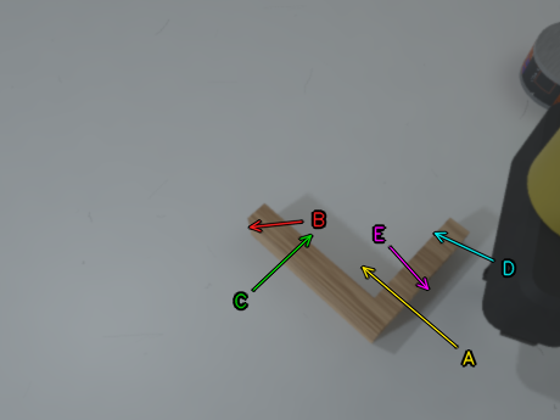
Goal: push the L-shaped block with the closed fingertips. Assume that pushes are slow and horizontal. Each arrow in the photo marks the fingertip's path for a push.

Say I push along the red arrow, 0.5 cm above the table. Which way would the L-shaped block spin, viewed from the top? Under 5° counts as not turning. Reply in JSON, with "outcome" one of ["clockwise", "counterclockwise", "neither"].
{"outcome": "counterclockwise"}
